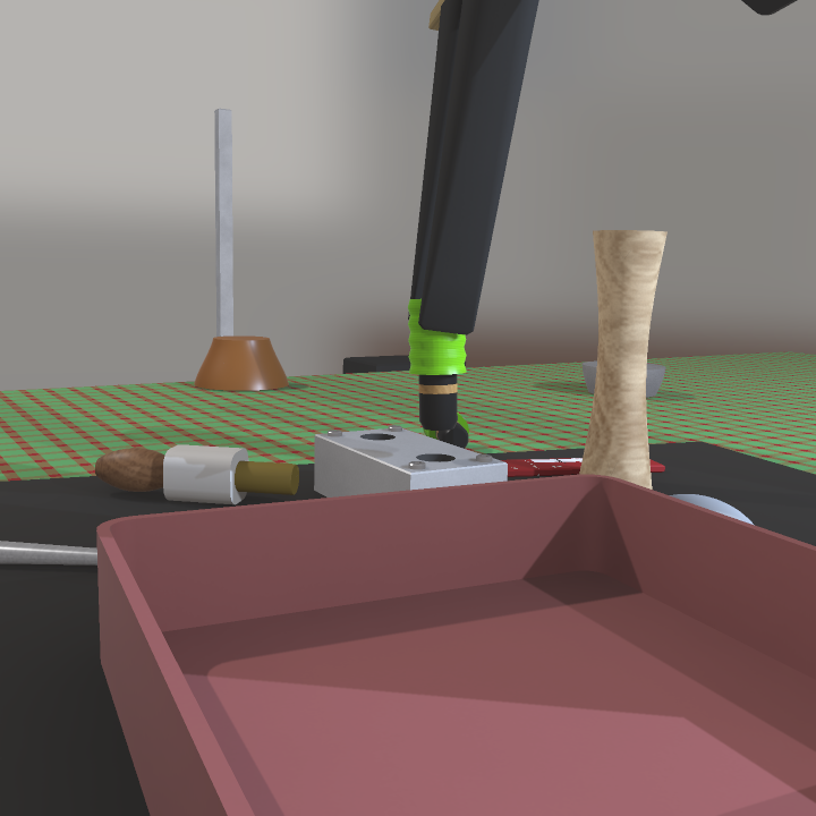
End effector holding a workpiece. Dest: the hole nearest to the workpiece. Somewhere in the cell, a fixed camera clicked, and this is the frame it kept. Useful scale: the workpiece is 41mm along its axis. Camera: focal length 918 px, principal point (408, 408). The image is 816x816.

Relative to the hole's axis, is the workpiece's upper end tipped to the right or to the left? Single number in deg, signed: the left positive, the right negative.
3

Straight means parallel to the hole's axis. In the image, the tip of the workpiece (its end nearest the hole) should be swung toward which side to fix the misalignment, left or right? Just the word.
left

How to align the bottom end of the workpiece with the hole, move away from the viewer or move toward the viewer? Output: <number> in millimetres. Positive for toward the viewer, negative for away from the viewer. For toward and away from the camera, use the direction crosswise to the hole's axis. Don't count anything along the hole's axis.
-3

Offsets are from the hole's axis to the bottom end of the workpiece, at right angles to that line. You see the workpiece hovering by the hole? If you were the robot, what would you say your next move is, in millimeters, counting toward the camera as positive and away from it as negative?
-3 mm

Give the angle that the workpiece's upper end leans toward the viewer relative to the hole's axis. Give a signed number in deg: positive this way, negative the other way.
-2

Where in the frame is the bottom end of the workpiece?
(438, 428)

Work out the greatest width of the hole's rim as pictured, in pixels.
39

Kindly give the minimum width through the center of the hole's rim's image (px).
8

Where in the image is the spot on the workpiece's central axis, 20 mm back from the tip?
(437, 366)

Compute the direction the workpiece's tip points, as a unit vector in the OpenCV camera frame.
[0.02, 0.99, 0.13]

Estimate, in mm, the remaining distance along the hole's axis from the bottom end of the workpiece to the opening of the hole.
10 mm

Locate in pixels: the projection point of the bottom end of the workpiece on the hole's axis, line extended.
(436, 426)

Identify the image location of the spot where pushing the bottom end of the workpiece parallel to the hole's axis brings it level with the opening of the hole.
(437, 459)
